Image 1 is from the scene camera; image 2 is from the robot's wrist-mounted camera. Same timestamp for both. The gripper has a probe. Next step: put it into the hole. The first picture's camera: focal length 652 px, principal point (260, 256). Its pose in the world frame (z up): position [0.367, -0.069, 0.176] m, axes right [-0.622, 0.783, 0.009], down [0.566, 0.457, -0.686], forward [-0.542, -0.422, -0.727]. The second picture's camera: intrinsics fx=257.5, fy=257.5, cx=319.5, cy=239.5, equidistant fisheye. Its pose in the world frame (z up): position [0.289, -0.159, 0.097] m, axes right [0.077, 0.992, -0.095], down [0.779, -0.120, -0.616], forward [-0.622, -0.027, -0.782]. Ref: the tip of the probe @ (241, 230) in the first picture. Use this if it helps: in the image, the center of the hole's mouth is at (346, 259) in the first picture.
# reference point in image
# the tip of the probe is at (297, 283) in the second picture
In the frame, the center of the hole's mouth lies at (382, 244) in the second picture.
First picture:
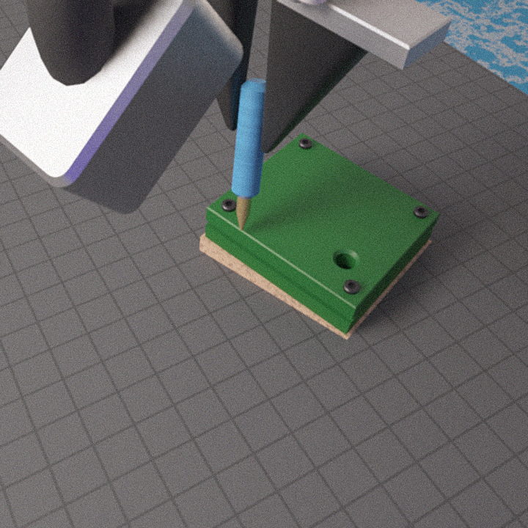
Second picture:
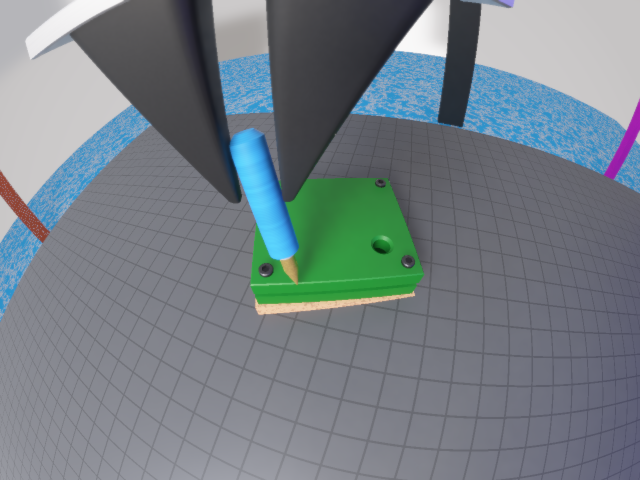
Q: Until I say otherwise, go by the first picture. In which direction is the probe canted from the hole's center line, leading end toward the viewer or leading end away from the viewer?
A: Toward
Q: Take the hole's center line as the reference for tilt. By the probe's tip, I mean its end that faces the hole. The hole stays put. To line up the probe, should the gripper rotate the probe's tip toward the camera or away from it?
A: Rotate the tip 20° away from the camera.
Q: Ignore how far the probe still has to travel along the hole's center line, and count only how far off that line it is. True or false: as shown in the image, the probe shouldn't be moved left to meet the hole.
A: True
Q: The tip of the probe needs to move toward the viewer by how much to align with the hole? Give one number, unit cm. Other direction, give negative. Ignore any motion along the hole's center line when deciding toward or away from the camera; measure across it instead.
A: 0.16
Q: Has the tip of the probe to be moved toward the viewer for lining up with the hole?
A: Yes
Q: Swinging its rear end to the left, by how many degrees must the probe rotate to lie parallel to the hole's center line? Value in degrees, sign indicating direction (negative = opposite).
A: -3
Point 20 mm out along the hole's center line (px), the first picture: (359, 218)
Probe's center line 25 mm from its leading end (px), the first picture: (248, 161)
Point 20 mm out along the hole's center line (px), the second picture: (394, 207)
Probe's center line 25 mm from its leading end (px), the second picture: (273, 220)
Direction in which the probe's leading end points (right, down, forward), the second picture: [0.21, 0.80, 0.57]
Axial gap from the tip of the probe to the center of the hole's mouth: 0.12 cm
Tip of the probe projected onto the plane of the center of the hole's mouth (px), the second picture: (297, 285)
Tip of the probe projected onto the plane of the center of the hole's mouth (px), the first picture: (241, 232)
